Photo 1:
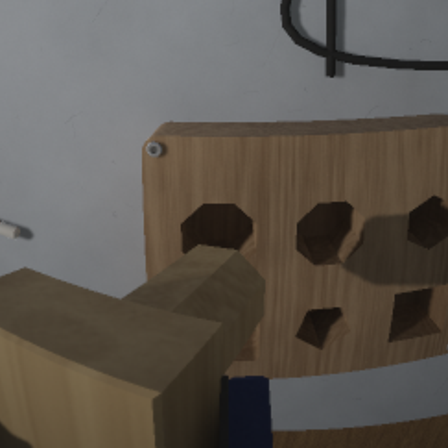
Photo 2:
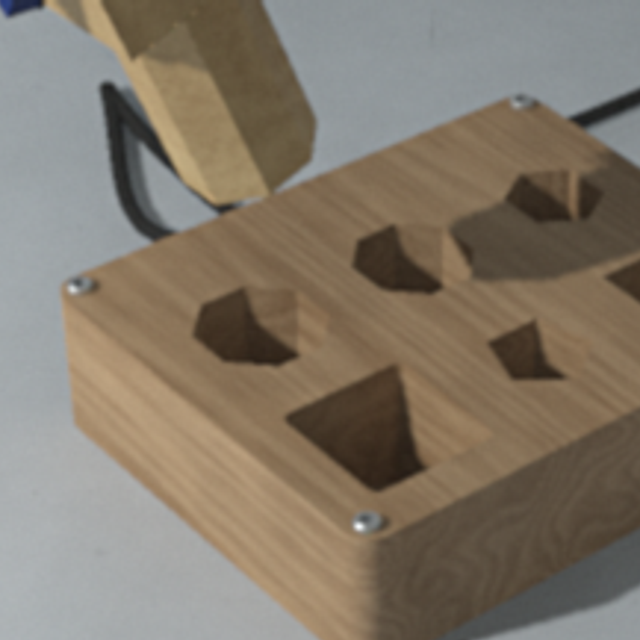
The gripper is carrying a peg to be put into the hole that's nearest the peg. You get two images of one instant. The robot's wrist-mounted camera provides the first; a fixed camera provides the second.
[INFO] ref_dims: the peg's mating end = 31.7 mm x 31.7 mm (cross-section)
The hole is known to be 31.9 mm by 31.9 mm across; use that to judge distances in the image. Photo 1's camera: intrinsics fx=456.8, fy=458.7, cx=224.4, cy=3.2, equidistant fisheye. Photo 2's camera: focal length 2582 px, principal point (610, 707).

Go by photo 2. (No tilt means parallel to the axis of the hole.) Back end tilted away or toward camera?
toward
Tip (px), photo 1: (217, 290)
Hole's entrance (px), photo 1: (219, 238)
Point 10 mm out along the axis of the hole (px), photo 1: (218, 247)
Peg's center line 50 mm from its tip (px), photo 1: (138, 367)
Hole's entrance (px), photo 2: (261, 325)
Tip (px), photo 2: (250, 151)
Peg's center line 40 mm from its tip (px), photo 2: (186, 20)
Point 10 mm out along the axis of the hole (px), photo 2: (259, 292)
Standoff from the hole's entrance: 49 mm
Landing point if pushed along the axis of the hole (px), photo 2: (257, 323)
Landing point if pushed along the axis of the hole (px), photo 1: (219, 235)
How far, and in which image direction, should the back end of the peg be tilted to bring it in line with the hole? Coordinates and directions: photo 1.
21° to the right
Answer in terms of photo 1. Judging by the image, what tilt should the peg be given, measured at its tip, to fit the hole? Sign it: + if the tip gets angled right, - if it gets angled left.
-21°
